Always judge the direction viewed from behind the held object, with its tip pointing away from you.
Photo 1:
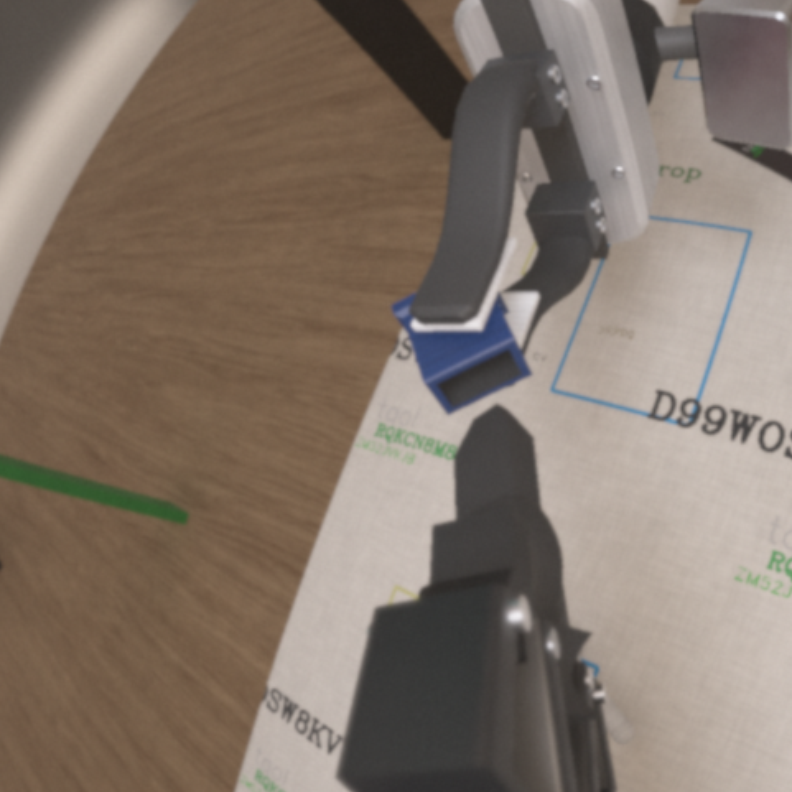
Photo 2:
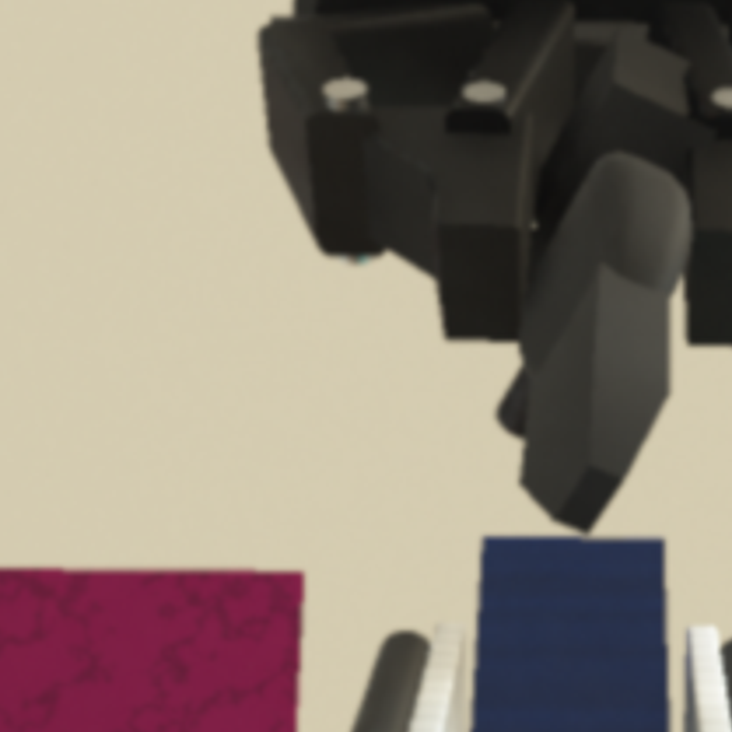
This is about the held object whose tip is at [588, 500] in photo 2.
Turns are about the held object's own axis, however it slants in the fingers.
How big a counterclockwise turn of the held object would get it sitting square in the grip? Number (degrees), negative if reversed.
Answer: -26
